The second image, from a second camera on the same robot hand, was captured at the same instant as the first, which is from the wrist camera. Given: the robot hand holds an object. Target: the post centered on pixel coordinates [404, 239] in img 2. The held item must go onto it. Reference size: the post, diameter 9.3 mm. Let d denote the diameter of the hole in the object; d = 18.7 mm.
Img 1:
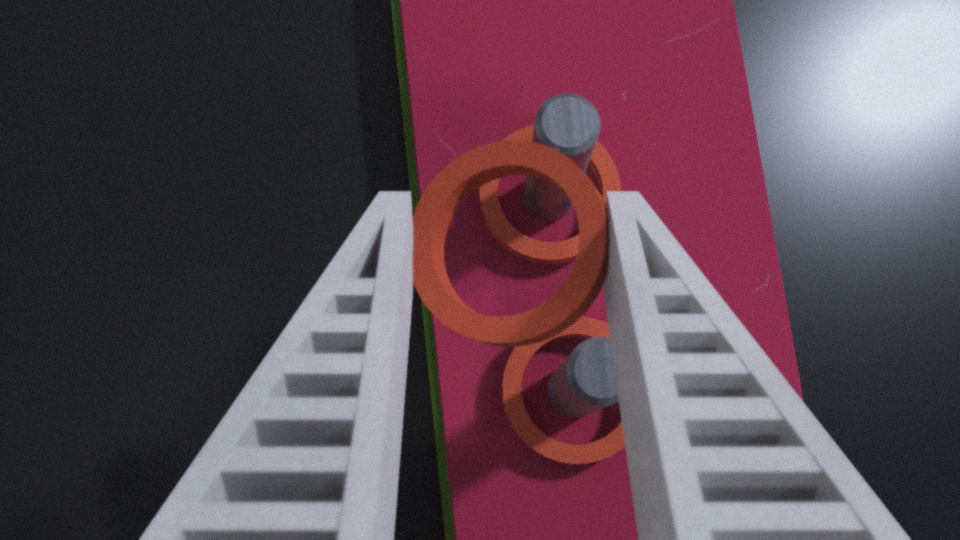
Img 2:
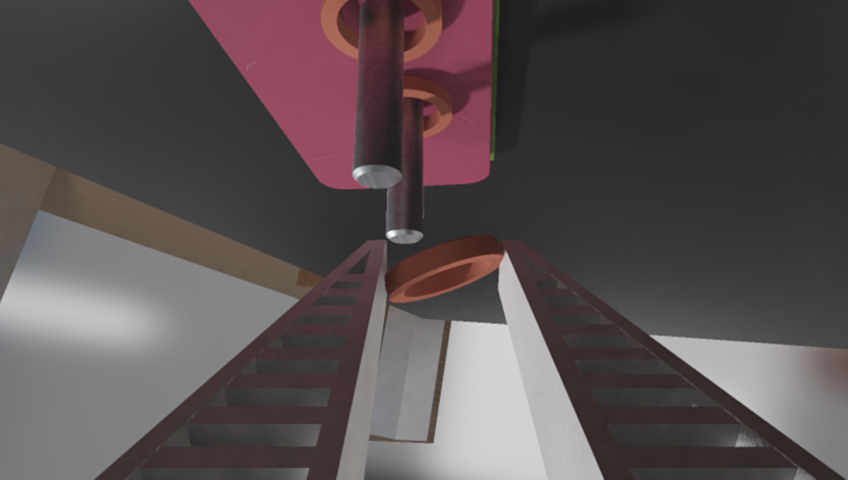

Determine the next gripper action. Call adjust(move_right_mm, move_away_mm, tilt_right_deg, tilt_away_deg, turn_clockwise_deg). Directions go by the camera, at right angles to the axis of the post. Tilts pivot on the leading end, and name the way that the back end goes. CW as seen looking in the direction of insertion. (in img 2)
adjust(-8.1, 20.5, -19, 0, 0)
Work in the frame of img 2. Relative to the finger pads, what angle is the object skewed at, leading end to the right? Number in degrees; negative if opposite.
-19
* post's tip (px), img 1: [568, 121]
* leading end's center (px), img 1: [513, 247]
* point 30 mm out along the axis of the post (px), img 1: [593, 28]
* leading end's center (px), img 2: [440, 260]
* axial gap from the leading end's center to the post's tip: 0.011 m
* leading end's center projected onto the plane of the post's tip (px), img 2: [439, 208]
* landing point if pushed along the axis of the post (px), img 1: [510, 265]
